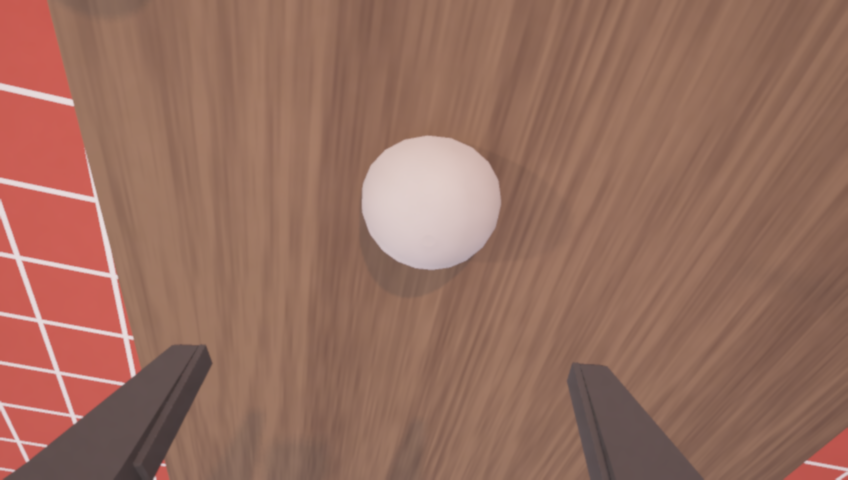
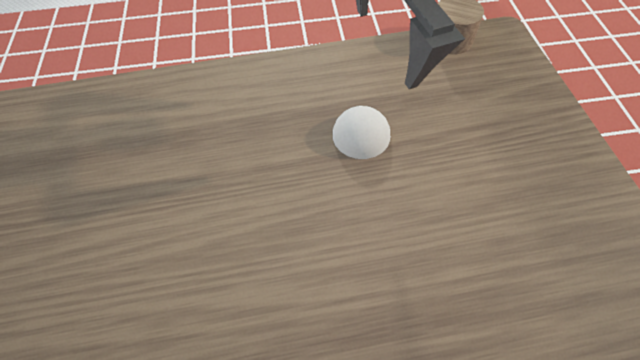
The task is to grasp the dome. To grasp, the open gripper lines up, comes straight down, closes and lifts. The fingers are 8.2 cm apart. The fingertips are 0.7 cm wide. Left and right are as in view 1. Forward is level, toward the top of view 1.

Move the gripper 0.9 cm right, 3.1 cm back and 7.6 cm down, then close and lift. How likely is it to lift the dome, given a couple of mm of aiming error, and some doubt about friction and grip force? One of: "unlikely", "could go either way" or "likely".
unlikely
